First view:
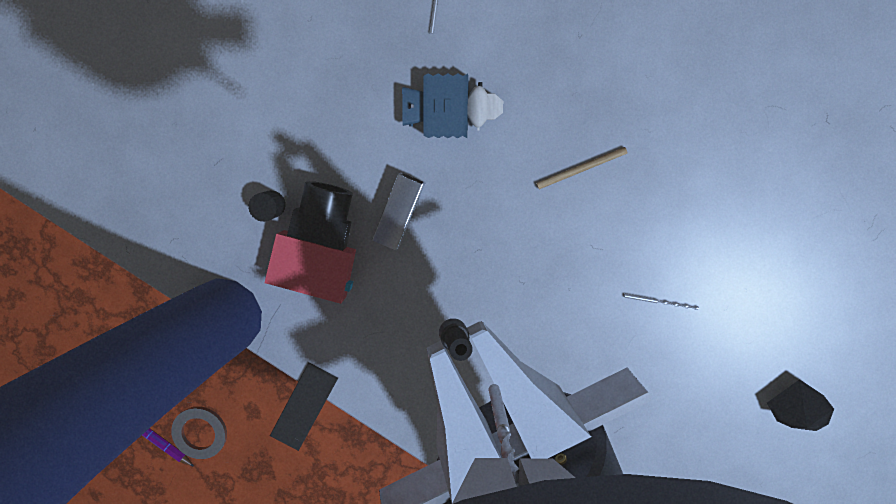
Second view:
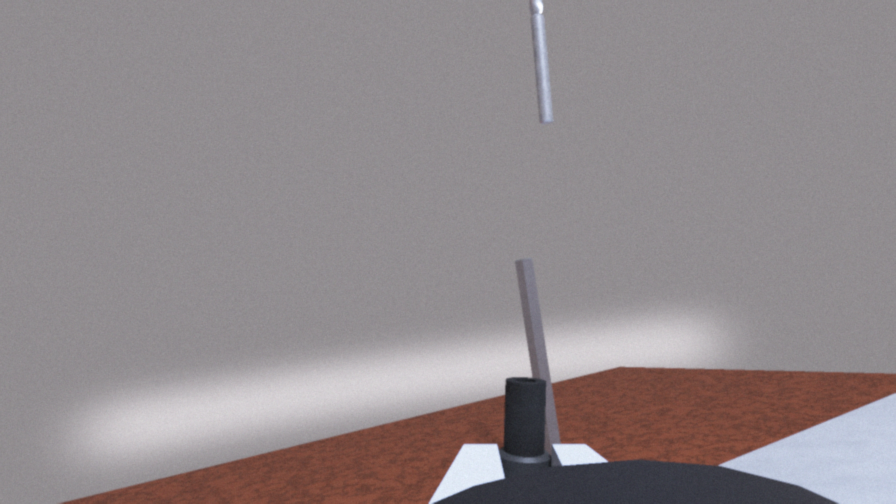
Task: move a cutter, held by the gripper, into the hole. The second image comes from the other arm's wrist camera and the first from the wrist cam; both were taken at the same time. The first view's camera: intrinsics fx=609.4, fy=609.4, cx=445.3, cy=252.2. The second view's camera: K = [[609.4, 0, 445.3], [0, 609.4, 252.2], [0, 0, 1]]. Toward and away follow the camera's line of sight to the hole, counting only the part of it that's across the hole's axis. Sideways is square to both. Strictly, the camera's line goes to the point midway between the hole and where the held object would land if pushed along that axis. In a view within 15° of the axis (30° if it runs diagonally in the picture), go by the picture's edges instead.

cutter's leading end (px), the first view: [494, 388]
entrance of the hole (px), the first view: [461, 349]
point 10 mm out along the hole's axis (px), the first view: [465, 358]
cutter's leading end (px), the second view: [546, 123]
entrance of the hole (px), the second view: [525, 380]
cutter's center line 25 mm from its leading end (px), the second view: [537, 17]
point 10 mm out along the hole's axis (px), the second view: [527, 333]
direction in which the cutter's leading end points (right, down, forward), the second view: [0.07, 0.99, -0.07]
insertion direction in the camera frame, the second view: [-0.03, 1.00, -0.04]
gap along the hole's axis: 58 mm
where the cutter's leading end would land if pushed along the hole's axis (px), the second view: [539, 376]
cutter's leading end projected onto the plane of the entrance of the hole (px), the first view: [463, 330]
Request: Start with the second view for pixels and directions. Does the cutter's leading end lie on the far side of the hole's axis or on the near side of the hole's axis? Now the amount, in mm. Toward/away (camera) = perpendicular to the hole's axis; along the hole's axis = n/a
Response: far side, 7 mm
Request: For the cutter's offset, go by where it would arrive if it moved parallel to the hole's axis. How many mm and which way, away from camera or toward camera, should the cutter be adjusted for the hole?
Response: 7 mm toward the camera.
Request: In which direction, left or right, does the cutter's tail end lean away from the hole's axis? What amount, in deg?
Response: left, 6 degrees
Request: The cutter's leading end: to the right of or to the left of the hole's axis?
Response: right
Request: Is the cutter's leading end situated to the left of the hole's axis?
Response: no
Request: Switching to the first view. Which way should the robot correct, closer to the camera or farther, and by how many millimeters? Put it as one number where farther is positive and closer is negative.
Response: +6 mm
